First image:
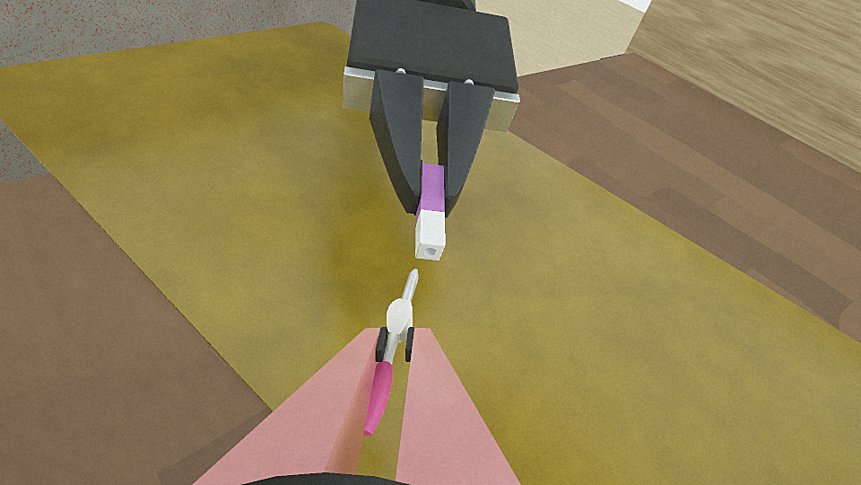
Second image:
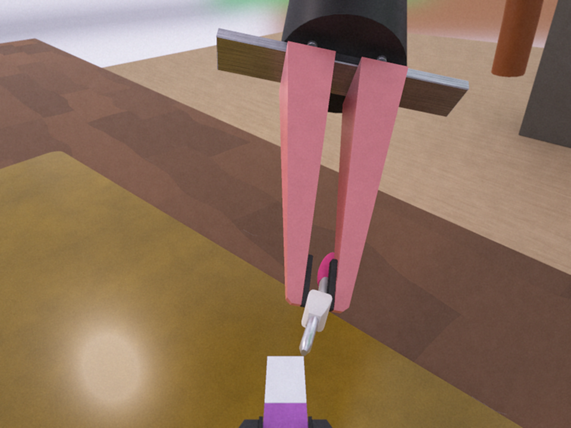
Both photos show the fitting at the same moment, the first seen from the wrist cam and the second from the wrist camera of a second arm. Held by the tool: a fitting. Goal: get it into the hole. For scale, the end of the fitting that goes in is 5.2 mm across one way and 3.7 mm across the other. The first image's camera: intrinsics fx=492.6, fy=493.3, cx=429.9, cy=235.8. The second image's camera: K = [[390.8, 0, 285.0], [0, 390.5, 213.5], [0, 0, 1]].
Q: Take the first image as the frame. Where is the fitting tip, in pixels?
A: (415, 270)
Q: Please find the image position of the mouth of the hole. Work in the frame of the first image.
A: (430, 252)
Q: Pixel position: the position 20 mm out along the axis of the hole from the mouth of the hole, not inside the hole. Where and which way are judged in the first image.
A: (429, 296)
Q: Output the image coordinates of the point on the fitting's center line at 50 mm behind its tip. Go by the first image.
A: (377, 390)
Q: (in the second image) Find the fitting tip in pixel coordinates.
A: (303, 352)
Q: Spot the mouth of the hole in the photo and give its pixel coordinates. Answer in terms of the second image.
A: (285, 371)
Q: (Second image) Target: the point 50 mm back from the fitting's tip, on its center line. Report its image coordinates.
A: (327, 273)
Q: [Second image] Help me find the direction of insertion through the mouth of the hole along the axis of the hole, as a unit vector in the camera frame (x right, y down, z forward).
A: [0.00, 0.35, -0.94]
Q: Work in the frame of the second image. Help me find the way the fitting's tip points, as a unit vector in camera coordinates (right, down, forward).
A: [-0.25, 0.36, -0.90]
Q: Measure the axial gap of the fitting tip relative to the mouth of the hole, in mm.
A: 8.8 mm
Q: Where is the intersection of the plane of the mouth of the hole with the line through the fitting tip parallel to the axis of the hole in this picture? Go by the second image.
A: (305, 373)
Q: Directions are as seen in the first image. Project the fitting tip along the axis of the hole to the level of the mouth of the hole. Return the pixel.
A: (416, 251)
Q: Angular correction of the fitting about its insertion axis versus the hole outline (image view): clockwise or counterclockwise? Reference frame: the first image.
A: clockwise
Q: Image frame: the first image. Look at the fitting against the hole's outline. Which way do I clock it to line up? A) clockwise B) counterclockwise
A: A
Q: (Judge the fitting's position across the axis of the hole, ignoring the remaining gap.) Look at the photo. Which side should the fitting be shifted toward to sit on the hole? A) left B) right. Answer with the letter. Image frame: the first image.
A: B
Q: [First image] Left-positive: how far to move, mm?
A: -5.6 mm
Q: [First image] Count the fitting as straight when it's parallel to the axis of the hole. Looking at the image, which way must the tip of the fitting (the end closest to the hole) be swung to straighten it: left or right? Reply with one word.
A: left
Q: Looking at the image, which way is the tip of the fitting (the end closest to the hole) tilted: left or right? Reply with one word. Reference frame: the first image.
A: right
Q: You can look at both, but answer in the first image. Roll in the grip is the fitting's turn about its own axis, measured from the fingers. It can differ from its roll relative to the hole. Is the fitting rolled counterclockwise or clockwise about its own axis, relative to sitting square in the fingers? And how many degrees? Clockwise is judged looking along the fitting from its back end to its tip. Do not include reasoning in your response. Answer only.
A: 0 degrees
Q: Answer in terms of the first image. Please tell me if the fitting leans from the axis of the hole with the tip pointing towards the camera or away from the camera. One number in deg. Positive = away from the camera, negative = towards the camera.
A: 4
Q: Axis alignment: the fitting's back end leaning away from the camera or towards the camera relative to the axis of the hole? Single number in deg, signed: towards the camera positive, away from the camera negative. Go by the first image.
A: 4
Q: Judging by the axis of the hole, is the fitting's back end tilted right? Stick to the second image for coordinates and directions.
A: Yes
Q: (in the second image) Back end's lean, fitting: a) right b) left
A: a
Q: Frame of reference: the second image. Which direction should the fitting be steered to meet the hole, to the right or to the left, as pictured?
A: It should be steered to the left.
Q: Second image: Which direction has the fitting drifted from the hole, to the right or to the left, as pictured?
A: It has drifted to the right.
